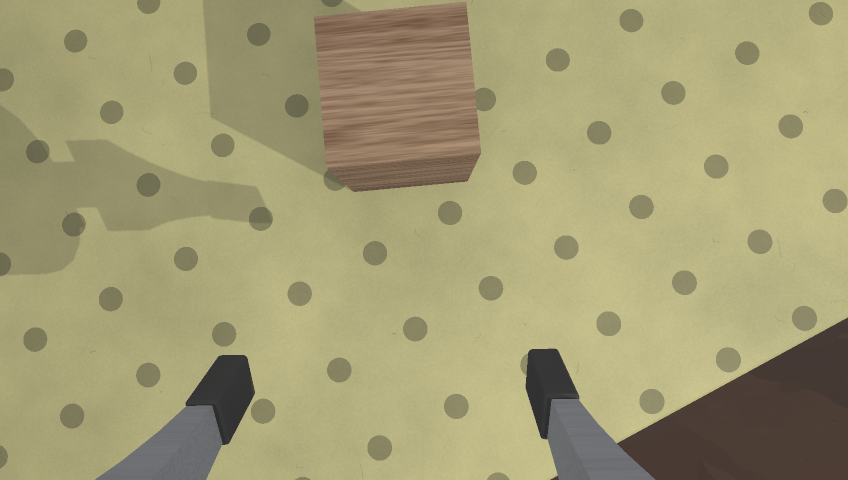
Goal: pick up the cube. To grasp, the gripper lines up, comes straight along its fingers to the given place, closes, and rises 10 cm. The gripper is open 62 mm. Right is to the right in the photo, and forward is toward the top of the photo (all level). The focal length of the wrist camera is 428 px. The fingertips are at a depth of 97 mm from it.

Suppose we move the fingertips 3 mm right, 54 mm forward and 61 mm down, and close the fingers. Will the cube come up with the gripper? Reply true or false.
false
